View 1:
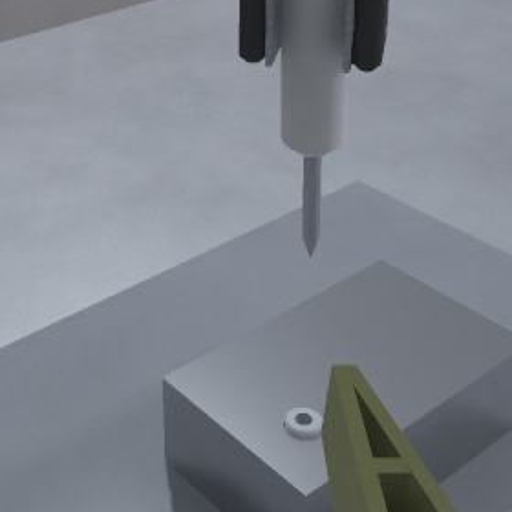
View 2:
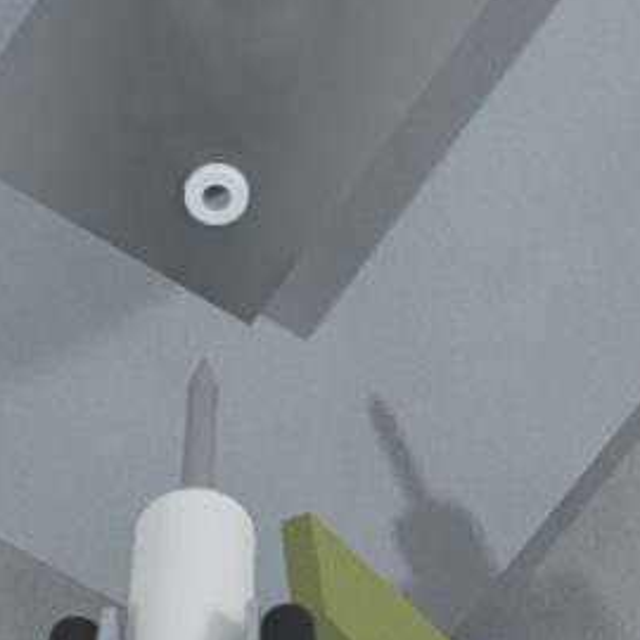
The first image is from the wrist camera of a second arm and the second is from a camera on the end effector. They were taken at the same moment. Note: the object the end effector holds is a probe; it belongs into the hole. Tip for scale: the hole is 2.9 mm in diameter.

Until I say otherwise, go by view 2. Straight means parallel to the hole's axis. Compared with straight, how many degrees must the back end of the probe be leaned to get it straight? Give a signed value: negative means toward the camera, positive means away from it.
-7°

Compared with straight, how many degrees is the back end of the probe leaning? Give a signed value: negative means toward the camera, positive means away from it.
+7°
